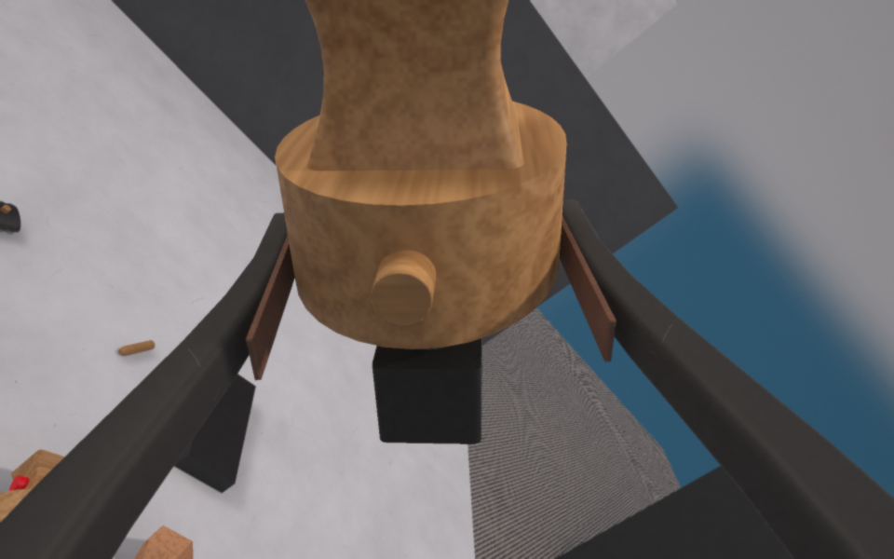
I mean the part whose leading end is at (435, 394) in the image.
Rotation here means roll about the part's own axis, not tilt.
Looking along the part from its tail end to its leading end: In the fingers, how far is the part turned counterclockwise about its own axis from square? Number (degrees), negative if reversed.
-6
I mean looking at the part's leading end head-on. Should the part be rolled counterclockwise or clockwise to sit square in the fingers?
clockwise
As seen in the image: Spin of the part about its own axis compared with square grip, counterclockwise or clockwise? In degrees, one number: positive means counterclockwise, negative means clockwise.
-6
